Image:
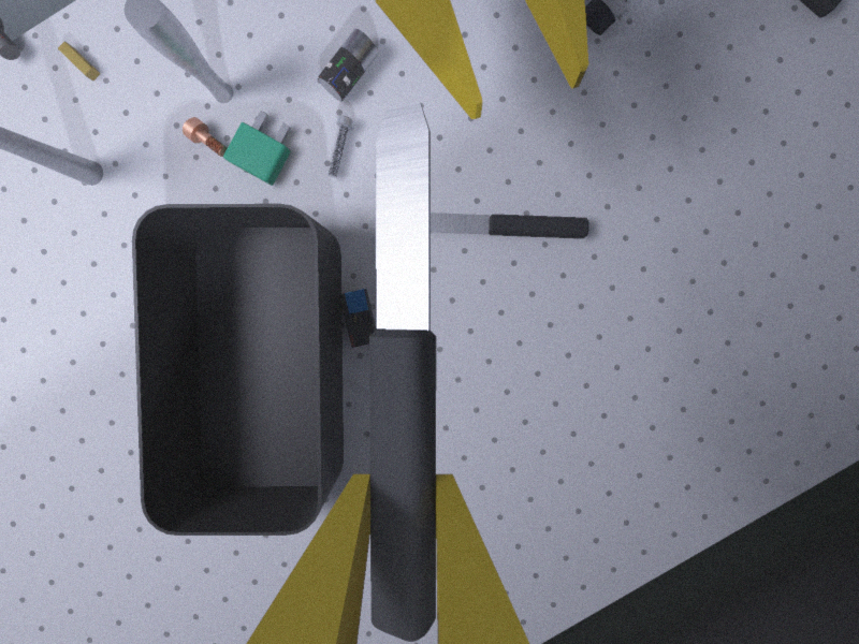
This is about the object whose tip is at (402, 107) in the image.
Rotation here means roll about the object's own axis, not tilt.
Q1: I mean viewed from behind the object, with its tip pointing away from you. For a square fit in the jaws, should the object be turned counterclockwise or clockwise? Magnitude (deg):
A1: 26° clockwise

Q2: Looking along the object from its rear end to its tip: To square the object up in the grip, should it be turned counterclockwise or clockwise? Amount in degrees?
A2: 26° clockwise

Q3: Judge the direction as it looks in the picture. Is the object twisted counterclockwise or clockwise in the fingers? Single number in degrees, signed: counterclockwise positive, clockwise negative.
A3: +26

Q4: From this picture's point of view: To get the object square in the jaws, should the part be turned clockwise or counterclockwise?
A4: Clockwise

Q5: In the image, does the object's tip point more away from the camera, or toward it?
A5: Away
